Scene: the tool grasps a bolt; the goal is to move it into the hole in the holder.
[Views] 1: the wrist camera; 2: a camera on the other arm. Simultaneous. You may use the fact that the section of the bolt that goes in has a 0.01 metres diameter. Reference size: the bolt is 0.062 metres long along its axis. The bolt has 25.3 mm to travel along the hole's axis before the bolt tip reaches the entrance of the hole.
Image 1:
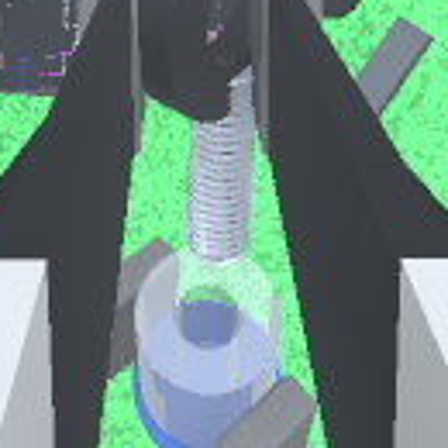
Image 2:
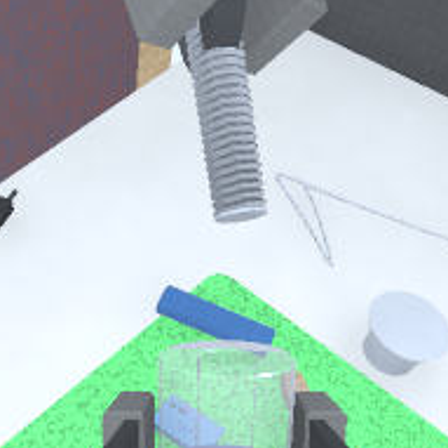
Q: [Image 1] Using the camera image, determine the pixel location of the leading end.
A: (217, 242)

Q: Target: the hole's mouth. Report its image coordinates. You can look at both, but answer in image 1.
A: (208, 312)

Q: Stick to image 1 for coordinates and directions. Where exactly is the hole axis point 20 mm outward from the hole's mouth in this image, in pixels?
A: (209, 252)

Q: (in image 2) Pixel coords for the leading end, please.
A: (241, 217)

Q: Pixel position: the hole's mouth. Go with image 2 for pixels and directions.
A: (227, 355)

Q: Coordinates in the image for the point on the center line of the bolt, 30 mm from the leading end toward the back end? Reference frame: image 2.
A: (214, 44)

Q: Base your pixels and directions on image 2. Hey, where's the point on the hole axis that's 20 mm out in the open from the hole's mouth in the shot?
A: (230, 247)

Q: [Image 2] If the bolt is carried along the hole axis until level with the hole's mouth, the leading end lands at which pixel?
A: (236, 355)

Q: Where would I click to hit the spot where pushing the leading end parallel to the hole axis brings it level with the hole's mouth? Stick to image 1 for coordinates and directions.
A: (215, 320)

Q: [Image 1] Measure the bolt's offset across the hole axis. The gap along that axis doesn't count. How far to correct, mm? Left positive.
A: 1.3 mm

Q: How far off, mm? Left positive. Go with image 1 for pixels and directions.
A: -1.3 mm

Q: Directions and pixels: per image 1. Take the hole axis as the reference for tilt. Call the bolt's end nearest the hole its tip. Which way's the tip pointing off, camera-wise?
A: Toward the camera.

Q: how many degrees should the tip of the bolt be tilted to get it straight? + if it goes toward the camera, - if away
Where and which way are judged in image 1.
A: -16°

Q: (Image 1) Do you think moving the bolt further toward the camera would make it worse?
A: Yes

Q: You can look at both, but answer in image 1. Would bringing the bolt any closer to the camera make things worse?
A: Yes

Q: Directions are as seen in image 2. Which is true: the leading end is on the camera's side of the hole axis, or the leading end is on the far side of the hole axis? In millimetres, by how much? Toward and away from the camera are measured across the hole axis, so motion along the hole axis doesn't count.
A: Far side, 0.1 mm
